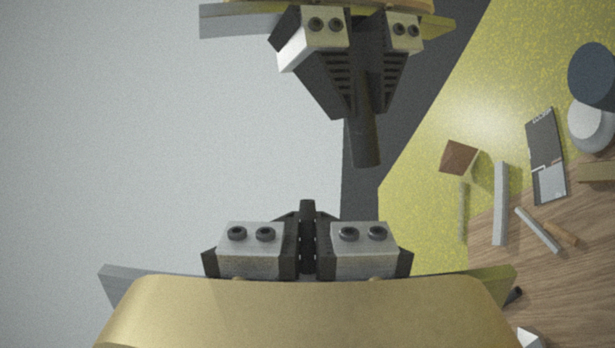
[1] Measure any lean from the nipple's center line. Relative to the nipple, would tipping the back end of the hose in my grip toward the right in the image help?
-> Yes
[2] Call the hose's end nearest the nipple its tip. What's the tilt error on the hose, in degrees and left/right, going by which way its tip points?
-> 8° right
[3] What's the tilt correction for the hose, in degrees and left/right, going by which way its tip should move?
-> 8° left
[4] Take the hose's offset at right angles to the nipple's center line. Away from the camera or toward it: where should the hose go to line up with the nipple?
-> Toward it
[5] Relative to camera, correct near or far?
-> Near
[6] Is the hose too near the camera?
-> No
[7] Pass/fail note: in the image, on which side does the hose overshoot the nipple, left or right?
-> Right
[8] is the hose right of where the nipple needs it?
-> yes
